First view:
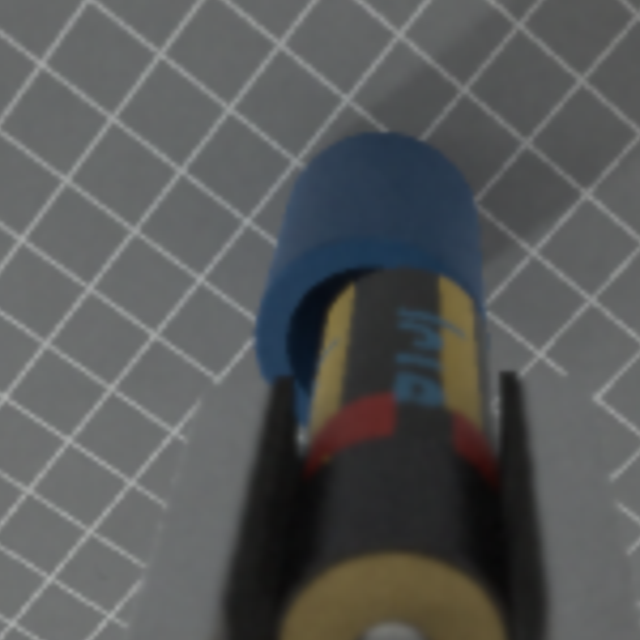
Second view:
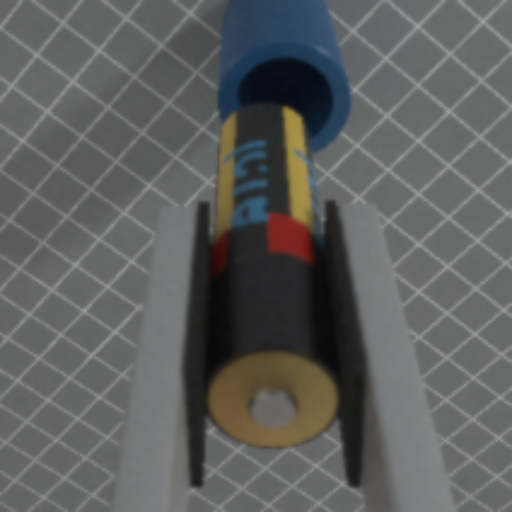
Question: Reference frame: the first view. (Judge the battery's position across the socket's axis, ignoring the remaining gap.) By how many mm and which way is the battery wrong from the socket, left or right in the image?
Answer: 3.0 mm right

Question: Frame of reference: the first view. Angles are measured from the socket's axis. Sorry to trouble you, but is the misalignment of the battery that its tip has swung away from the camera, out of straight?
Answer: Yes

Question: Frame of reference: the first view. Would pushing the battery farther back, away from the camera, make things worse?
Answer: No

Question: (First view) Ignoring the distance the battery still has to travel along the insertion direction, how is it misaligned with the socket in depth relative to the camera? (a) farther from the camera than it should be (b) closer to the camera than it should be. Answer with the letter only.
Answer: b

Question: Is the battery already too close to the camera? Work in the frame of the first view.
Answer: Yes
